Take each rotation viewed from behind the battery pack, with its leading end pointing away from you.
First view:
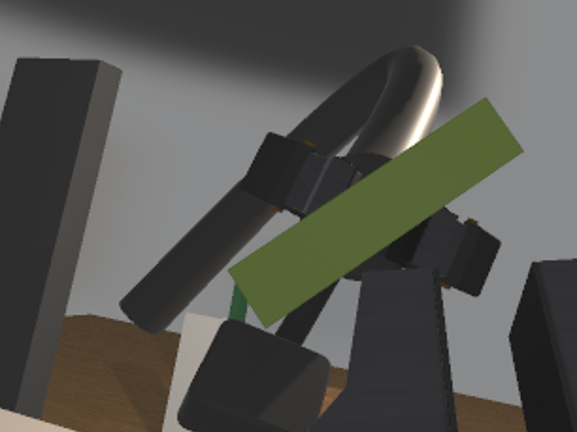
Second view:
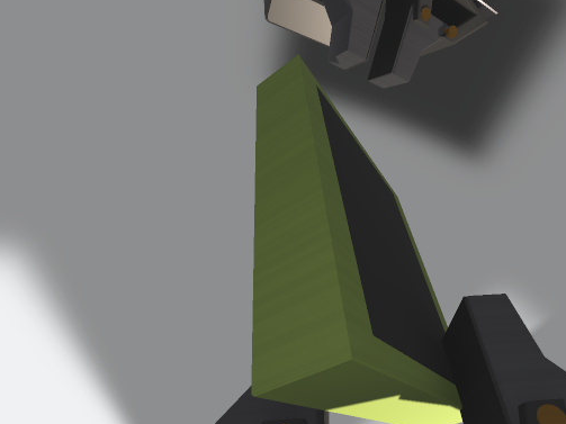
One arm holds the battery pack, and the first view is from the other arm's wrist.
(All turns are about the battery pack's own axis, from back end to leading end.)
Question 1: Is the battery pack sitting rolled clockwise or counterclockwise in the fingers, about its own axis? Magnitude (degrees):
Counterclockwise, 31 degrees

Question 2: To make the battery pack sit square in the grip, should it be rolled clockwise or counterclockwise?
Clockwise
